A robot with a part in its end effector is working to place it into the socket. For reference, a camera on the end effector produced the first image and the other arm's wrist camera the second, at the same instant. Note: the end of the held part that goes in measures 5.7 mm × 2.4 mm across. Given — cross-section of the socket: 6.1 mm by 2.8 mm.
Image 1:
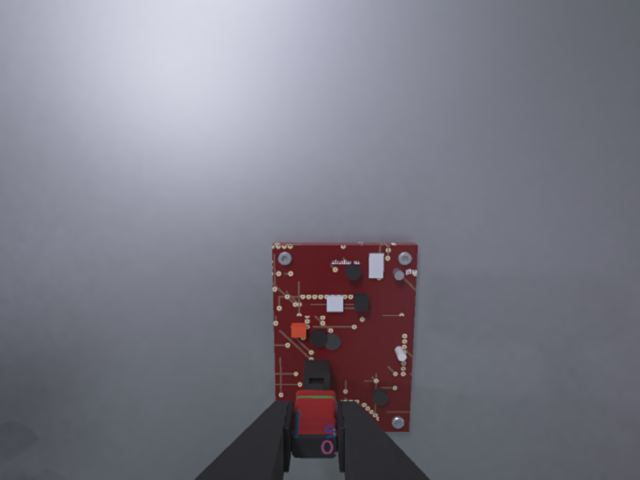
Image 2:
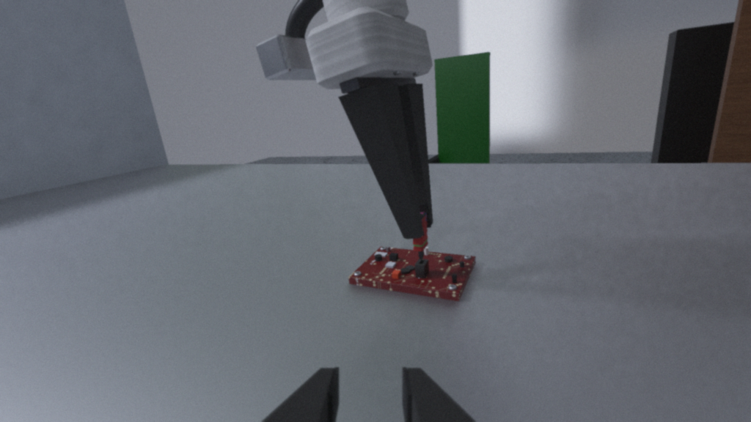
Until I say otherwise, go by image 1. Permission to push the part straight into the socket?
Yes. It's lined up and straight, so guide it straight in.

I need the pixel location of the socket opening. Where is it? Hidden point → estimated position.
(316, 380)

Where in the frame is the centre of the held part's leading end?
(316, 384)

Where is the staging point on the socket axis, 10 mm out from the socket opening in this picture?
(316, 395)

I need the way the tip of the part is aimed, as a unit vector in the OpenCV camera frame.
[0.01, -0.17, 0.99]

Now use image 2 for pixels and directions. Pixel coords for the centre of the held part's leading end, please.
(421, 258)

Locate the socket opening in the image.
(421, 262)

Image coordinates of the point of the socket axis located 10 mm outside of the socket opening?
(420, 249)

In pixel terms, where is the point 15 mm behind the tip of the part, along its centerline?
(420, 240)

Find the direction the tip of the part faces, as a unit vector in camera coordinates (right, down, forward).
[0.10, 0.95, 0.31]

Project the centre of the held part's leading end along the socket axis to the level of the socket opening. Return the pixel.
(421, 262)

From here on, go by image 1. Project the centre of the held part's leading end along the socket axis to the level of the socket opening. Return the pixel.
(316, 381)
